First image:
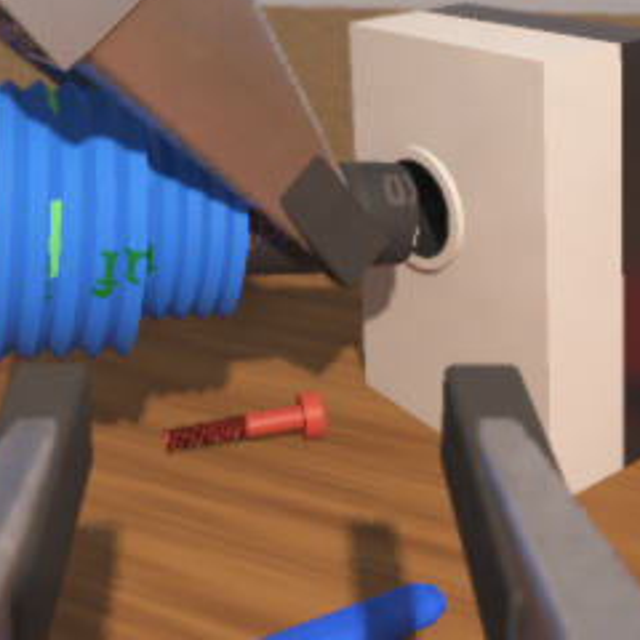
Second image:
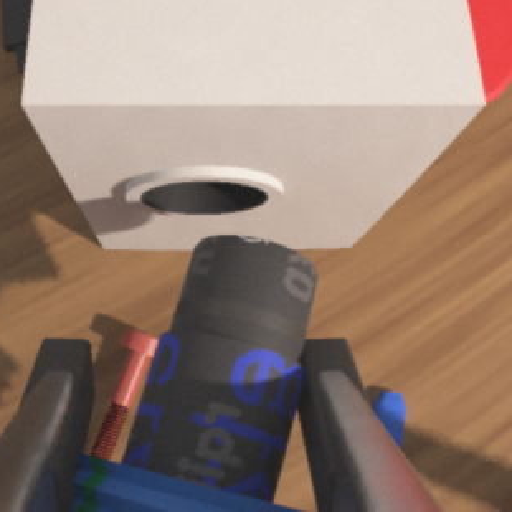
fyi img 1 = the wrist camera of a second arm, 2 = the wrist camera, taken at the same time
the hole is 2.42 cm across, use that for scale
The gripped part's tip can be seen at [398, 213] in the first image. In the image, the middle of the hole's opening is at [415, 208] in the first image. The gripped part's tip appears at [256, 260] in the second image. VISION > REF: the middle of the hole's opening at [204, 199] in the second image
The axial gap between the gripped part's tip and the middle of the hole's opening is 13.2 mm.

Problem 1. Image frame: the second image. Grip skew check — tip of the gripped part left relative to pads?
No
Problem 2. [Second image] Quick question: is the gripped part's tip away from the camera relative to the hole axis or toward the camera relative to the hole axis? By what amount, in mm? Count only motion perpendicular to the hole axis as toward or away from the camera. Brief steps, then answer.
The second image: tip at [256, 260], hole at [204, 199]
The first image: tip at [398, 213], hole at [415, 208]
Let g be the gap along the axis, d the offset away from the second image's camera, and s the offset to the right in the second image
s ≈ 9.8 mm
In the second image it looks 11.6 mm out along the axis: 0.96 g + 0.27 d - 0.01 s = 11.6
In the first image it looks -0.1 mm across the axis (down is positive): 0.92 d + 0.39 s = -0.1
Solving: g = 13.4 mm, d = -4.3 mm
Final answer: Toward, 4.3 mm
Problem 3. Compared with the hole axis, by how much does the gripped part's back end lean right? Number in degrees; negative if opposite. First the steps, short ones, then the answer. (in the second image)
Tip at [256, 260]
30 mm back along its center line: [215, 416]
If it were straight, that would be at [259, 422]
The difference has a component of 43.8 px left
At about 5.72 px/mm, that's 43.8 / 5.72 = 7.7 mm
Its back end leans asin(7.7 / 30) = 15° that way, so its tip points right
Final answer: -15
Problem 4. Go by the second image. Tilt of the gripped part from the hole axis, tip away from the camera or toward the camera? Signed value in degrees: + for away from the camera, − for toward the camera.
+10
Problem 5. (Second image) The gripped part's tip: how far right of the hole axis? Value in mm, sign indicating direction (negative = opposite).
+9.8
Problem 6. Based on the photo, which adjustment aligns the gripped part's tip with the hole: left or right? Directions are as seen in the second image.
Left
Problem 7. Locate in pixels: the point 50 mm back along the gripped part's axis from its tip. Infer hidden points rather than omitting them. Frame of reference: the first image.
[190, 215]
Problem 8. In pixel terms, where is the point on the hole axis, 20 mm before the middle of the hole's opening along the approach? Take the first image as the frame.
[351, 227]
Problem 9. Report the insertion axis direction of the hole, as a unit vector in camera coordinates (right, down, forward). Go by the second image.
[0.00, -0.92, 0.40]
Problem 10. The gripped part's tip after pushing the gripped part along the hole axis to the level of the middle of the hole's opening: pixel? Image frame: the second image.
[254, 192]
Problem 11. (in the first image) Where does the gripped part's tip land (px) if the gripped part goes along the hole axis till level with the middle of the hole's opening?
[440, 200]
